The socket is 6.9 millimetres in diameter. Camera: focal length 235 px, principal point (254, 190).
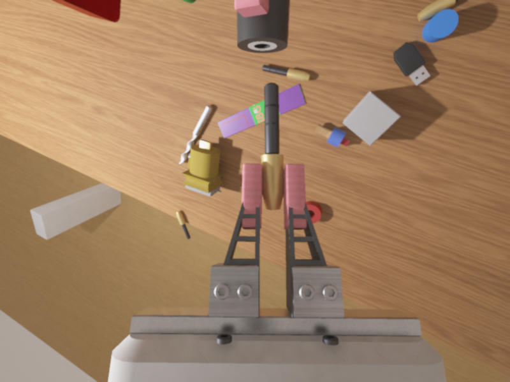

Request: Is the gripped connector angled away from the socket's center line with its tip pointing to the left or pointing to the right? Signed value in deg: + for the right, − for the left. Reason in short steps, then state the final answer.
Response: Tip at (271, 84)
50 mm back along its center line: (273, 201)
If it were straight, that would be at (268, 196)
The difference has a component of 4.2 px to the right
At about 2.17 px/mm, that's 4.2 / 2.17 = 1.9 mm
Its tail end leans asin(1.9 / 50) = 2° that way, so its tip points to the left
Answer: -2
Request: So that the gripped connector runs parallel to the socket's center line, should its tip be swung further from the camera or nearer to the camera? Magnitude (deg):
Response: nearer, 14 degrees
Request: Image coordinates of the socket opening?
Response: (262, 46)
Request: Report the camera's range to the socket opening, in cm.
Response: 11.3 cm
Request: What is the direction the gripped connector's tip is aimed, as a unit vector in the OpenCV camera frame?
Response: [-0.02, -1.00, -0.05]
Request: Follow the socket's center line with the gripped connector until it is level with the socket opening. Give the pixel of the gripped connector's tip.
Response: (272, 46)
